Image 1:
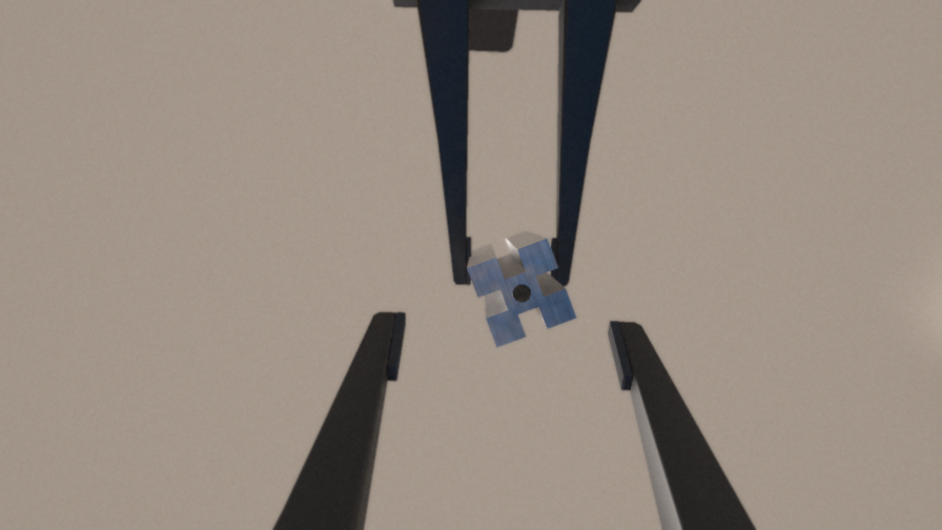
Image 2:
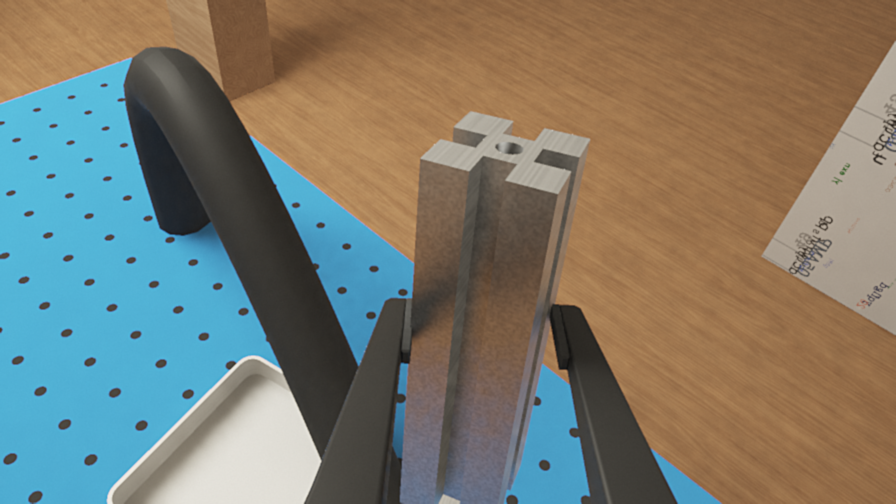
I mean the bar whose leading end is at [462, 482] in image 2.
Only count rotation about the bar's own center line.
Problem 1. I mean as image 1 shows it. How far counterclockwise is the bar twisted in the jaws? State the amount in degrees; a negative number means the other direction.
21
